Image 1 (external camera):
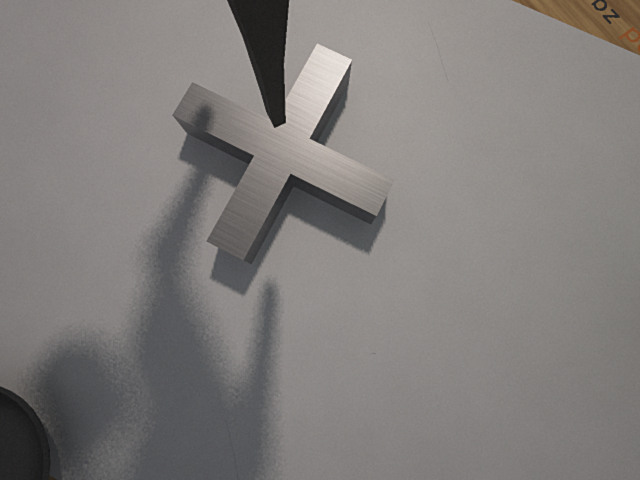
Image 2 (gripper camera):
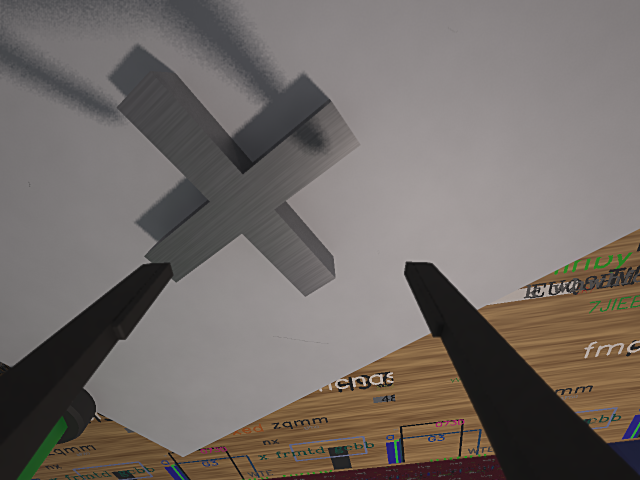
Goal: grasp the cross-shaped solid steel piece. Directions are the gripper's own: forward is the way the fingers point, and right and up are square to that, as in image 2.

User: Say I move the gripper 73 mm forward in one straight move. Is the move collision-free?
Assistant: No.

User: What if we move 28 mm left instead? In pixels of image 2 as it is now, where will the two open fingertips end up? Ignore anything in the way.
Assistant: (95, 268) and (328, 267)

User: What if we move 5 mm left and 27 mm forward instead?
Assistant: (187, 234) and (377, 234)

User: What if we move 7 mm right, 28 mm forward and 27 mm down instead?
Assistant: (225, 282) and (396, 281)

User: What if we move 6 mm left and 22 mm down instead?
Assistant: (170, 314) and (382, 312)

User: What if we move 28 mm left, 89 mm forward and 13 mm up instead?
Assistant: (185, 169) and (323, 169)

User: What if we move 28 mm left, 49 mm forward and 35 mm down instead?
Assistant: (174, 272) and (323, 271)
